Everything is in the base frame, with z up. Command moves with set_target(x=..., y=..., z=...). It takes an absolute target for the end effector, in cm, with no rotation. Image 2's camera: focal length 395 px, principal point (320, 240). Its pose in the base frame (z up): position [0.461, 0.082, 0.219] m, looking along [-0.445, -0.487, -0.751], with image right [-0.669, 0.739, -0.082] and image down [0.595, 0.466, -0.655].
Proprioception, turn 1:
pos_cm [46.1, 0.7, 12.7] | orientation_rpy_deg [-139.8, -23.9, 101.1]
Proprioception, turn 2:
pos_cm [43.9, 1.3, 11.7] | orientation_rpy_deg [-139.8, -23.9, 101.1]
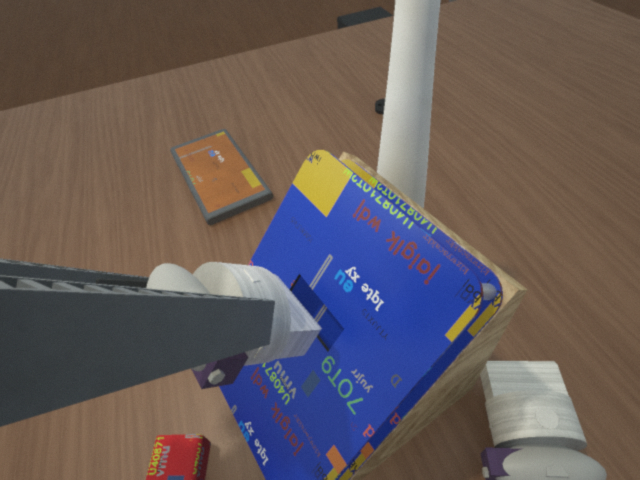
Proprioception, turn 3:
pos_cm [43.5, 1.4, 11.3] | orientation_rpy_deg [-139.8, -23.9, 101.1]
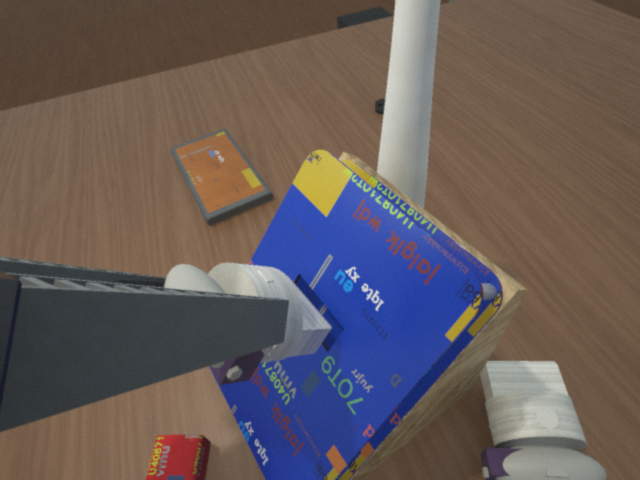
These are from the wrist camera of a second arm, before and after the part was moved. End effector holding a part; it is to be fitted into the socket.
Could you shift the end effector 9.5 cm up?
set_target(x=43.5, y=1.4, z=20.8)
